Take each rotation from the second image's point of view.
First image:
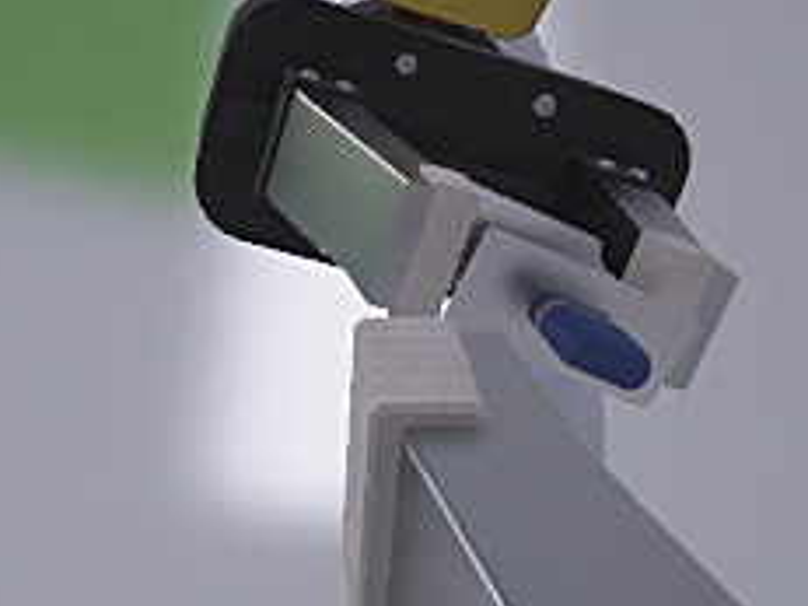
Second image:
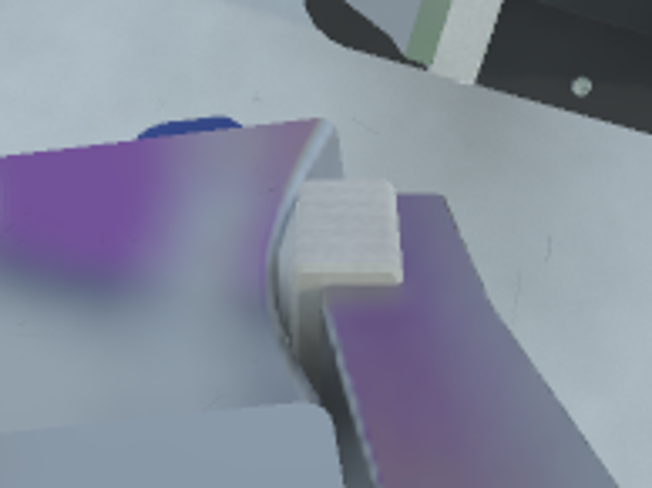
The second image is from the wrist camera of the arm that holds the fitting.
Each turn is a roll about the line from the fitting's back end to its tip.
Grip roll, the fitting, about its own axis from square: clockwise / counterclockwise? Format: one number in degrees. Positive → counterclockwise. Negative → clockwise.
7
